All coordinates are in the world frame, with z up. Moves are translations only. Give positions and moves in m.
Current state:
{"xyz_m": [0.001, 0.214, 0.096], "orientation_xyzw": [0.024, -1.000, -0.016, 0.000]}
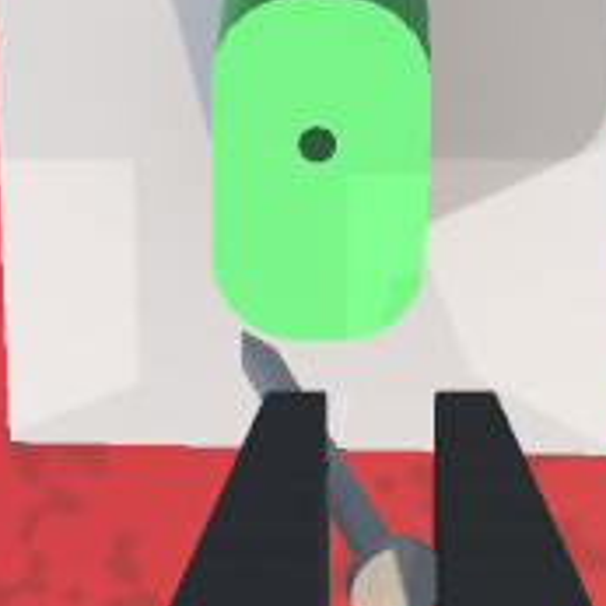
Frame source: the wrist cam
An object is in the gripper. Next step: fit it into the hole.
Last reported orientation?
[0.024, -1.000, -0.016, 0.000]
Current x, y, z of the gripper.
[0.001, 0.214, 0.096]
